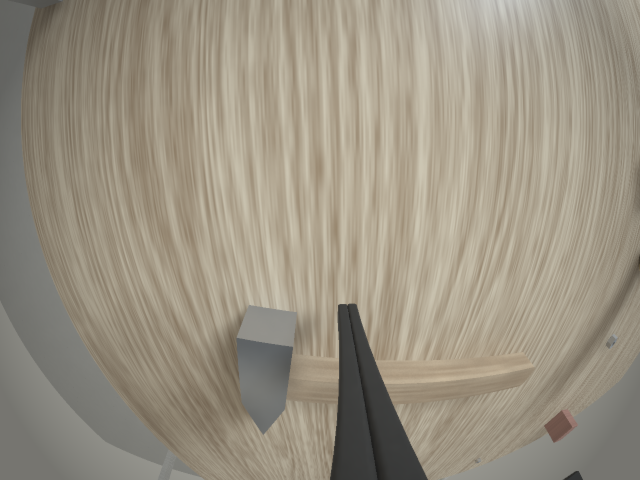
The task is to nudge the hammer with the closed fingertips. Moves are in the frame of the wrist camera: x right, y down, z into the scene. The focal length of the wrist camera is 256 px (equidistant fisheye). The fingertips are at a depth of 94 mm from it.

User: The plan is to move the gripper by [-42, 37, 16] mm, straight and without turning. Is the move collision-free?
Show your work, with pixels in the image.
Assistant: Path of the gripper's tip: [346, 310] to [253, 370]
Height above the table: 15 mm to 12 mm
After 24 mm, a finger hits the hammer at [292, 348].
Answer: No

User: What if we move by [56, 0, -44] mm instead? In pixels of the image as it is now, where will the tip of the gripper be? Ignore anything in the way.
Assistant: [548, 331]

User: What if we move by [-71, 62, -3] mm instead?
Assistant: [194, 423]
